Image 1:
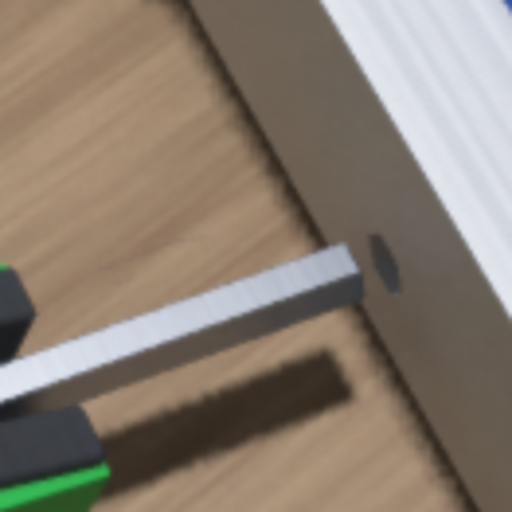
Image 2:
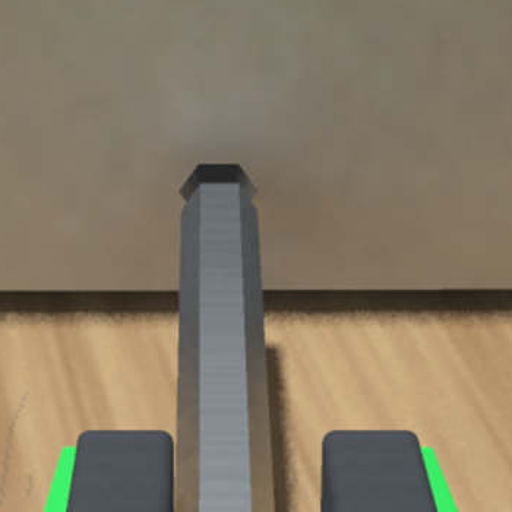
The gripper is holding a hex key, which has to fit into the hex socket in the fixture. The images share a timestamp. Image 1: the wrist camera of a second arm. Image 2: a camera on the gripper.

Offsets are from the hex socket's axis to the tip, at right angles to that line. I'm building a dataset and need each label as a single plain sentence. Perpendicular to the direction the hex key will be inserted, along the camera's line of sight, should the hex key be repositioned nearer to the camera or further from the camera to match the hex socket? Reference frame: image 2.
It should be repositioned further from the camera.
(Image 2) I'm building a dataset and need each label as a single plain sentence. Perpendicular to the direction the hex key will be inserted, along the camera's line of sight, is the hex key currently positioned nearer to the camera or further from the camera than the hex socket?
It is positioned nearer to the camera.
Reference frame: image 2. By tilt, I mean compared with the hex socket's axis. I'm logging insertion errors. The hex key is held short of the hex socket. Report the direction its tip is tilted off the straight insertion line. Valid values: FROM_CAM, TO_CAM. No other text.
FROM_CAM
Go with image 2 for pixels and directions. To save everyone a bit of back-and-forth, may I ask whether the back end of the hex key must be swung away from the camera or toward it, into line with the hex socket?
Away
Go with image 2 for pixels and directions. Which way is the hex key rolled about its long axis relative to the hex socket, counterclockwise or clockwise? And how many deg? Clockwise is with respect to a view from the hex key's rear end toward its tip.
0°
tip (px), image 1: [351, 271]
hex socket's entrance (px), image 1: [385, 264]
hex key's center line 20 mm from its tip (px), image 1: [159, 340]
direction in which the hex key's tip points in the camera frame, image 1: [0.92, -0.30, 0.25]
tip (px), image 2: [219, 207]
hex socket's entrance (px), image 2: [218, 191]
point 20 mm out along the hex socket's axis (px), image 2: [221, 360]
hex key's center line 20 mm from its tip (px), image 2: [222, 378]
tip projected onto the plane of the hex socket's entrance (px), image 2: [218, 180]
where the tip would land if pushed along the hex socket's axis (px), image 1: [386, 257]
